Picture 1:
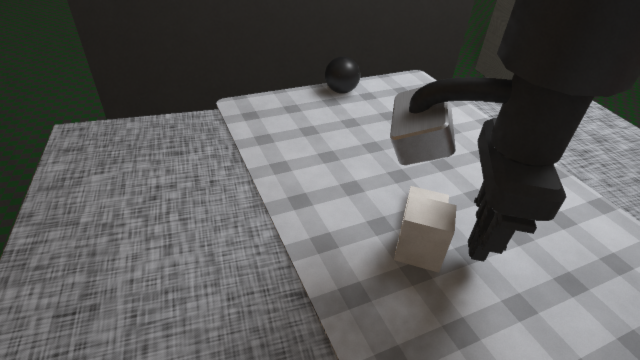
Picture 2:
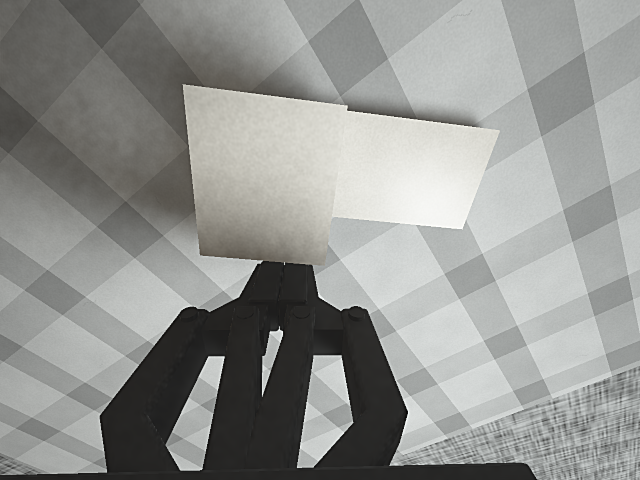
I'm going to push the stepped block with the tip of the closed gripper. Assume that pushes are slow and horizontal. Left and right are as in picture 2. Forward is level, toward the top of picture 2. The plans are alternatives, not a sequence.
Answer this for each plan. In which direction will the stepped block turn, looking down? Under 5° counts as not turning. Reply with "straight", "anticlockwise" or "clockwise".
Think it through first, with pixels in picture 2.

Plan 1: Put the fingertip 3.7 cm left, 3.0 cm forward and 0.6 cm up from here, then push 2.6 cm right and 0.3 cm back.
Center of mass: (318, 170)
Path: (162, 205) to (244, 213)
Looking along the push, its line passes 1.6 cm right of the center of mass.
Pushing on the right turns it counterclockwise.
Answer: anticlockwise

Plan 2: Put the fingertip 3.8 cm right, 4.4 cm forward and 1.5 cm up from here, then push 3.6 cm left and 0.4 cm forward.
Center of mass: (318, 170)
Path: (413, 164) to (276, 151)
Looking along the push, its line passes 0.6 cm right of the center of mass.
Pushing on the right turns it counterclockwise.
Answer: anticlockwise
